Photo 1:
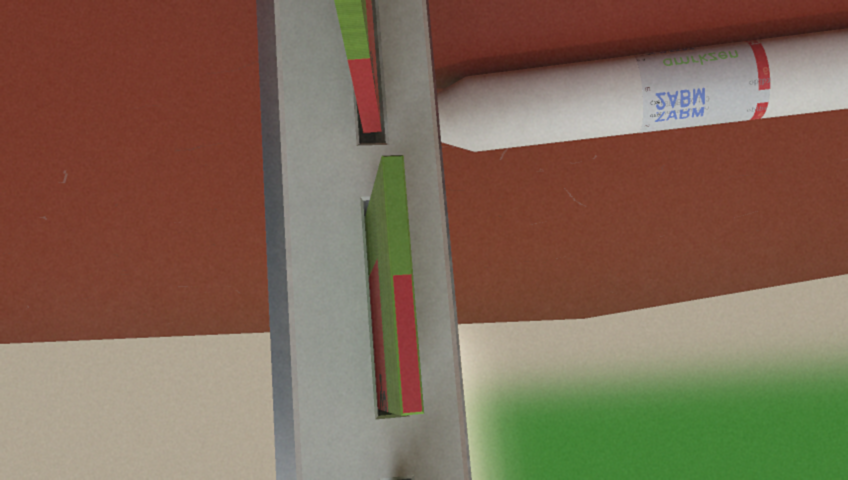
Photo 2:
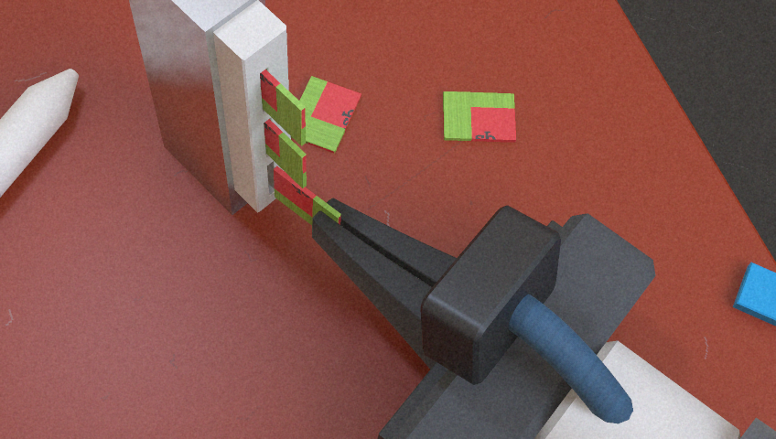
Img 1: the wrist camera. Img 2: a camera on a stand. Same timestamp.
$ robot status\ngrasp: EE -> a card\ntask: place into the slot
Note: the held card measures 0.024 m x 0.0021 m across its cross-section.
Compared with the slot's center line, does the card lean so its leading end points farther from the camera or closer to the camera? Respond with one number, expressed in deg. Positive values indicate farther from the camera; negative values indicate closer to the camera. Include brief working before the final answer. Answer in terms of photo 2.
If it were straight, the card would be seen about 69° from end-on
It's seen about 72° from end-on
Its tail end leans 72 - 69 = 3° farther from the camera, so its leading end points closer to the camera
So: -3

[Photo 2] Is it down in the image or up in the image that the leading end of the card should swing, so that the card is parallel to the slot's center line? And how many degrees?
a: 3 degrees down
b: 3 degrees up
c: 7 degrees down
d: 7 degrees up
d
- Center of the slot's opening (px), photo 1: [365, 46]
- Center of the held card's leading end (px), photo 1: [365, 39]
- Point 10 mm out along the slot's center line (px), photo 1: [371, 6]
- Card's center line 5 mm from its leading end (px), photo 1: [362, 19]
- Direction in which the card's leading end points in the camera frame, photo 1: [-0.01, 0.22, 0.98]
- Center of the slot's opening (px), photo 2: [271, 178]
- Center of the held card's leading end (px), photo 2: [275, 181]
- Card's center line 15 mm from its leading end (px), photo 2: [304, 203]
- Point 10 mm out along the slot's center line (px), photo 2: [289, 195]
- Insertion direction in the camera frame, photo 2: [-0.70, -0.66, 0.27]
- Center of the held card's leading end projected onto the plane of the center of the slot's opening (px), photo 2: [272, 178]
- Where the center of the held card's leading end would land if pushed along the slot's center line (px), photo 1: [365, 46]
